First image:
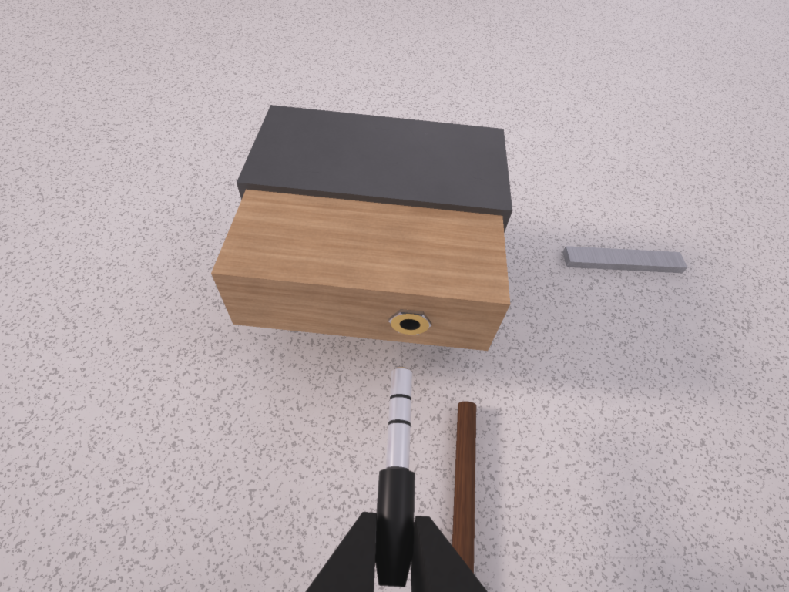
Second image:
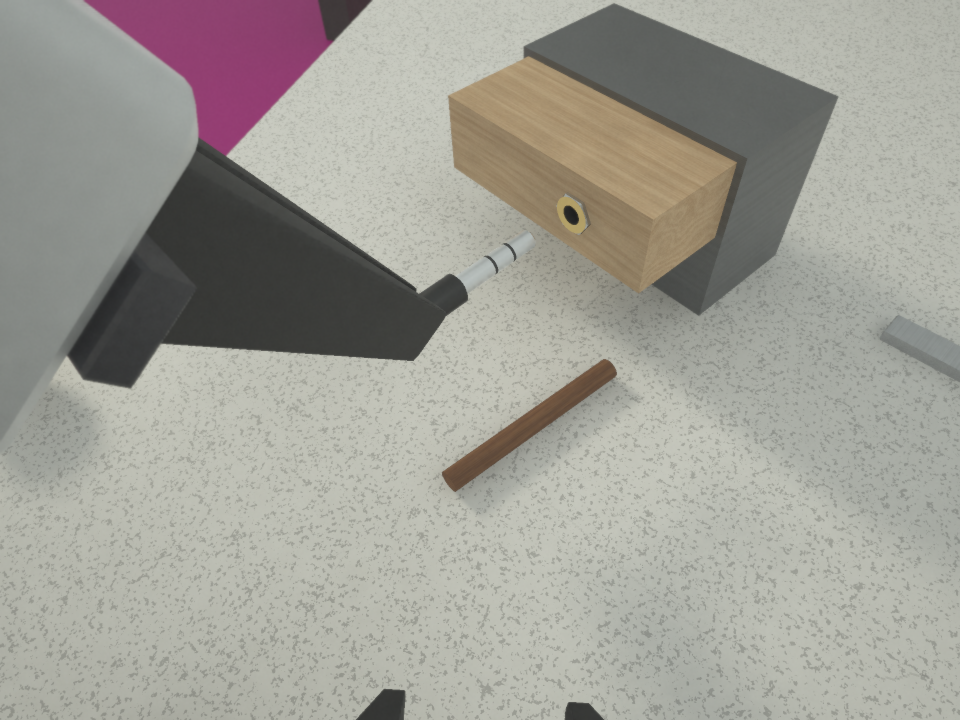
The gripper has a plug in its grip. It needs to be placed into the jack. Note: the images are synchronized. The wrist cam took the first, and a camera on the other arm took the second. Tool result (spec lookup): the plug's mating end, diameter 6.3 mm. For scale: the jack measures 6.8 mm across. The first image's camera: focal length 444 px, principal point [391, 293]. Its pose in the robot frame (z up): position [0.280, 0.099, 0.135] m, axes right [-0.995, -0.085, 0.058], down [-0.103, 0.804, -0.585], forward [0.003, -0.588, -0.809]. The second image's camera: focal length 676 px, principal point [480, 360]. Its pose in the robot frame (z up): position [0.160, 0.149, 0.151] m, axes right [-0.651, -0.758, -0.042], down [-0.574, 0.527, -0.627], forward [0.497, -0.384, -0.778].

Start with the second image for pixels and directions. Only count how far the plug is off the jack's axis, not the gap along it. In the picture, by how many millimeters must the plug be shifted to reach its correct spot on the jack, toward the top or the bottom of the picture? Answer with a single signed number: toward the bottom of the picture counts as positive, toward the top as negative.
+1 mm
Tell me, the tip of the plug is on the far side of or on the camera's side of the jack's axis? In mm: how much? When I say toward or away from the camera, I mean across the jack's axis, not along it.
1 mm to the far side
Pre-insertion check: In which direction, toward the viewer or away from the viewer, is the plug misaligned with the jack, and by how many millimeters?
Away from the viewer, 1 mm
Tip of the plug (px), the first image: [401, 369]
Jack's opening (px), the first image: [409, 324]
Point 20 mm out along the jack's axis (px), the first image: [405, 380]
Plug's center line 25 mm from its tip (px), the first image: [398, 453]
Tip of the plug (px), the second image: [530, 237]
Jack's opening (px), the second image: [571, 215]
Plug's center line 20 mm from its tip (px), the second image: [482, 270]
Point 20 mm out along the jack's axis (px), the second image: [524, 244]
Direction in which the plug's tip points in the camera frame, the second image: [0.74, -0.56, 0.38]
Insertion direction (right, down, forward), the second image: [0.76, -0.53, 0.38]
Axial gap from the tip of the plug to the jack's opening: 16 mm
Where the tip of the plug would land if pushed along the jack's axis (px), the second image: [567, 213]
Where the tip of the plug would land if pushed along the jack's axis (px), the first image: [405, 324]
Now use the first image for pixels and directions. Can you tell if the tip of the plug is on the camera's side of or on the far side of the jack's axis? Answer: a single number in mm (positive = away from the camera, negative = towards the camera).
0
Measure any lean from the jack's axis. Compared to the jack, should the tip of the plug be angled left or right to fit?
Right.
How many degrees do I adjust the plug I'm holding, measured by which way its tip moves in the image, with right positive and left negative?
2°
